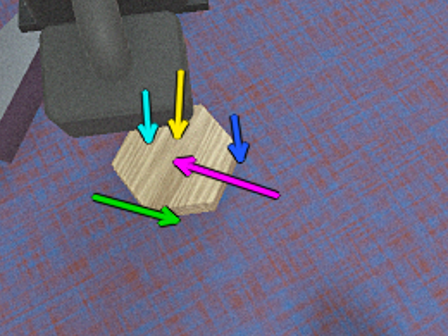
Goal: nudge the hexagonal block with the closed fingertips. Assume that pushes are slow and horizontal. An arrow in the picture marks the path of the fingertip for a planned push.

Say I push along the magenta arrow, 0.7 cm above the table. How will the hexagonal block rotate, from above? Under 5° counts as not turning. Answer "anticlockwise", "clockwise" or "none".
none
